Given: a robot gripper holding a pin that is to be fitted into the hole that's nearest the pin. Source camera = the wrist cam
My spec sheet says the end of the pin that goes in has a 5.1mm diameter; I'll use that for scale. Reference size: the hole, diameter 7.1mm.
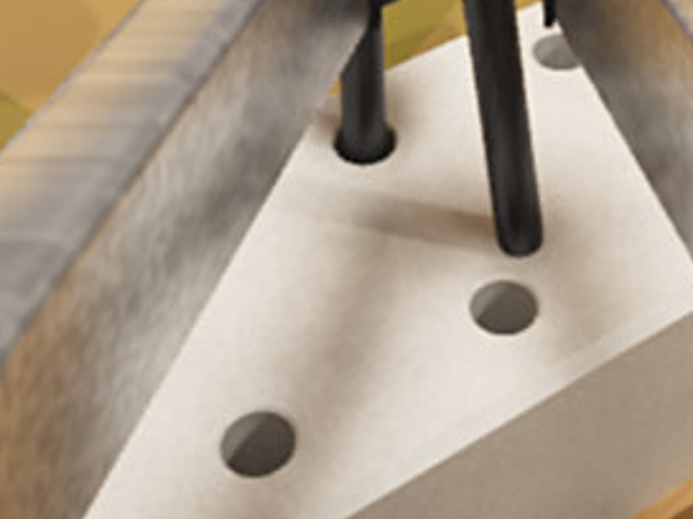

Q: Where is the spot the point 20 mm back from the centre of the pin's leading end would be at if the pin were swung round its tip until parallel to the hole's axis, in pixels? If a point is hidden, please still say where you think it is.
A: (524, 95)

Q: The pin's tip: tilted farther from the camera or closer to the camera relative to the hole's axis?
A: Farther

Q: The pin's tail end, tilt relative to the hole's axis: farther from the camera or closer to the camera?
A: Closer

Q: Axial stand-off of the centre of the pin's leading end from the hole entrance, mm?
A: 0.5 mm

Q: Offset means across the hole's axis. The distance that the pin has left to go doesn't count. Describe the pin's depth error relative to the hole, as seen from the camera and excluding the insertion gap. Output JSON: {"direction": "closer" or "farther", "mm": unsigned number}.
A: {"direction": "farther", "mm": 8.2}

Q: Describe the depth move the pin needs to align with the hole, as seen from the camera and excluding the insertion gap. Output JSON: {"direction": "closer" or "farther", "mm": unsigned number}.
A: {"direction": "closer", "mm": 8.2}

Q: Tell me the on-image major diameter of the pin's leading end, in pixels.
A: 48

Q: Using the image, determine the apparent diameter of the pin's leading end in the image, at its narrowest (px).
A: 40

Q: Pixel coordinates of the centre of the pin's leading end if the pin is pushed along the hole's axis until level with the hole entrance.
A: (520, 242)

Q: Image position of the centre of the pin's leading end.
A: (520, 239)

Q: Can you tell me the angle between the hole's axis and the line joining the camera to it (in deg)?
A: 41

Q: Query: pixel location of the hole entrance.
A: (503, 304)

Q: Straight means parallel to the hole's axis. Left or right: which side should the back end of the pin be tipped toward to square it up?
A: Right

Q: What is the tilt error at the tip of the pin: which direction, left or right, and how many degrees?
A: Right, 6°

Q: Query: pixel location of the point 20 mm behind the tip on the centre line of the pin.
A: (503, 110)

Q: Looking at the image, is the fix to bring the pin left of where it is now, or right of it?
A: The fix is to bring it left.

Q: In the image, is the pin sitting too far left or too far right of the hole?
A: Right
